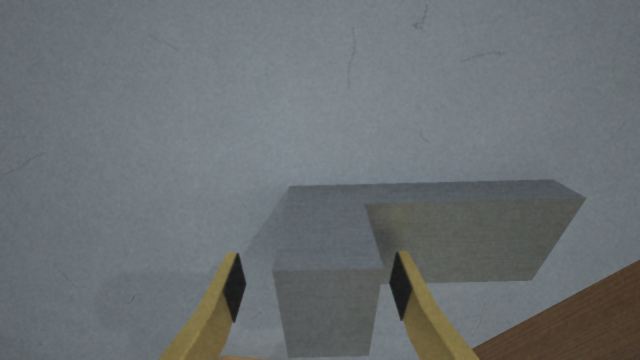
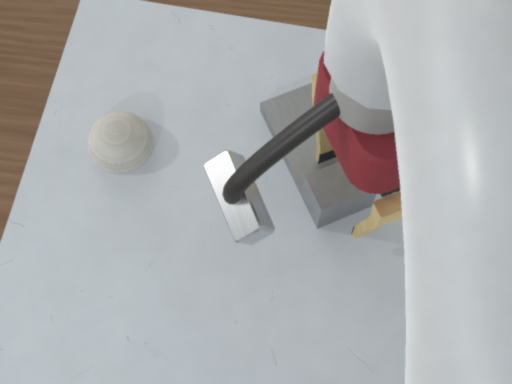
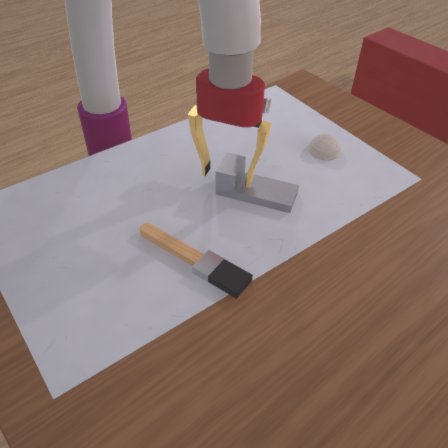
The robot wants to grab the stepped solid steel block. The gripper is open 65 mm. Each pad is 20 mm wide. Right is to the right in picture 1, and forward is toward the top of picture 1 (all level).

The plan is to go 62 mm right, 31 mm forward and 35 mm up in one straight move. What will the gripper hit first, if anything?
The stepped solid steel block
